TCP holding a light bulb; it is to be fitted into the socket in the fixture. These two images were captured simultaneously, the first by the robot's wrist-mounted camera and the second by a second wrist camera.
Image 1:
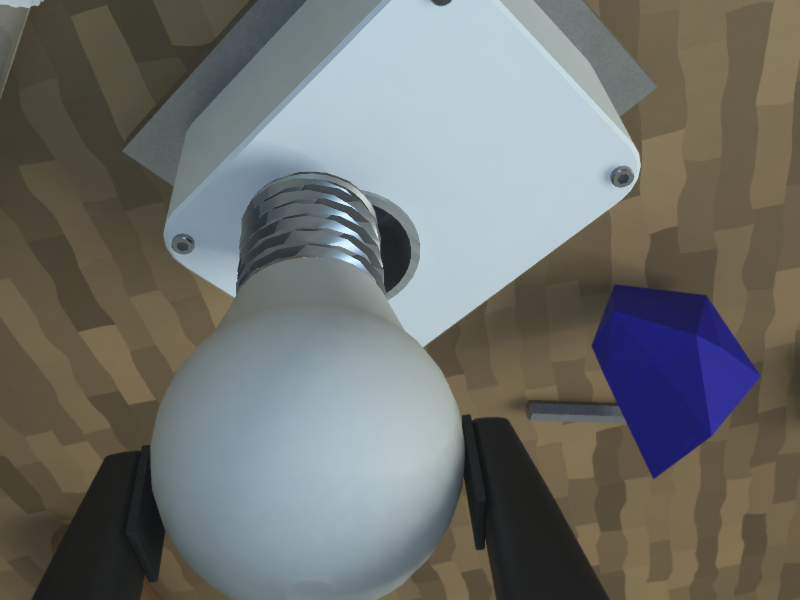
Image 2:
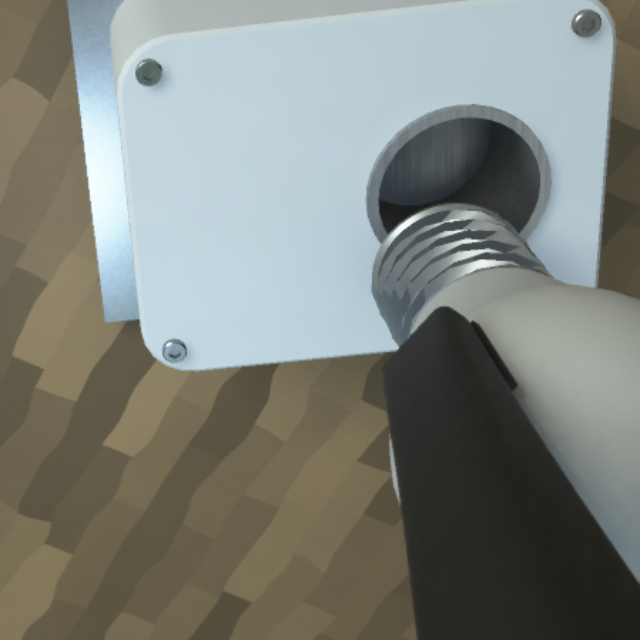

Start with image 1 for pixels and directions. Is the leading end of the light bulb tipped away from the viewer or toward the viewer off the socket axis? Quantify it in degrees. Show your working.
If it were straight, the light bulb would be seen about 36° from end-on
It's seen about 36° from end-on
Its back end leans 36 - 36 = 0°
Answer: 0 degrees

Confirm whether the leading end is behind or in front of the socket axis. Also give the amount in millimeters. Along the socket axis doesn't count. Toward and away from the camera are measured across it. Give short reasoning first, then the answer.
Image 1: leading end at (311, 225), socket at (344, 255)
Image 2: leading end at (445, 268), socket at (459, 193)
Let g be the gap along the axis, d the offset away from image 1's camera, and s the offset to the right in image 1
s ≈ -6.4 mm
In image 1 it looks -5.9 mm out along the axis: 0.62 g + 0.79 d + 0.02 s = -5.9
In image 2 it looks -9.1 mm across the axis (right is positive): 0.99 d - 0.17 s = -9.1
Solving: g = 3.8 mm, d = -10.3 mm
Answer: 10.3 mm in front

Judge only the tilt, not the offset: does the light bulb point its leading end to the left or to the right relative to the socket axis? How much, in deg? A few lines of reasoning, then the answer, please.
Leading end at (311, 225)
50 mm back along its center line: (310, 431)
If it were straight, that would be at (309, 431)
The difference has a component of 1.6 px to the right
At about 6.98 px/mm, that's 1.6 / 6.98 = 0.2 mm
Its back end leans asin(0.2 / 50) = 0° that way
Answer: 0 degrees

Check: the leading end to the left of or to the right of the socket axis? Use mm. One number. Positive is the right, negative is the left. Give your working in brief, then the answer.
Leading end at (311, 225), socket at (344, 255)
Gap along the axis ≈ 3.9 mm
Pushed straight in, it lands at (311, 213)
Its miss has a component of 32.9 px to the left
Scale that way ≈ 5.11 px/mm
Offset = 32.9 / 5.11 = 6.4 mm
Answer: -6.4

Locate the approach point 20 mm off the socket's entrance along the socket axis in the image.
(347, 323)

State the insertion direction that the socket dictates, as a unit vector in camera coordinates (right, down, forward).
[-0.07, -0.66, 0.75]

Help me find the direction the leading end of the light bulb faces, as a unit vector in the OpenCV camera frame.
[-0.08, -0.66, 0.75]

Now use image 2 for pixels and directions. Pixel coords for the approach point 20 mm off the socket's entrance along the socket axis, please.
(498, 244)

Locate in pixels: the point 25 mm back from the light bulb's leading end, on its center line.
(493, 342)

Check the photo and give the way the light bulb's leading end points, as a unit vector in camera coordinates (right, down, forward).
[0.00, -0.42, 0.91]

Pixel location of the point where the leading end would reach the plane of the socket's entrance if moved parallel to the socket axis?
(438, 258)

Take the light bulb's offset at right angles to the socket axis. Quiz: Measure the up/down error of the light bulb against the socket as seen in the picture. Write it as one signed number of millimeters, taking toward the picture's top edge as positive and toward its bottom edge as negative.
-12.1 mm

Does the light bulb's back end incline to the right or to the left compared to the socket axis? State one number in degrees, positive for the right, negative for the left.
0
